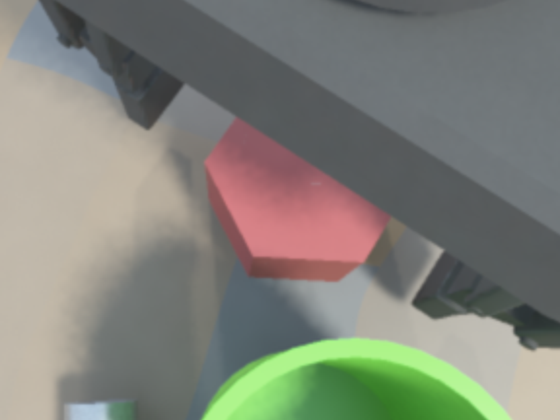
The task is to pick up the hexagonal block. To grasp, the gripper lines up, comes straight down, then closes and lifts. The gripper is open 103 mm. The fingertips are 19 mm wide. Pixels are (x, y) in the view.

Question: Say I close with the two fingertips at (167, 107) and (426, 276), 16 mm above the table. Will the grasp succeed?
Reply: Yes.
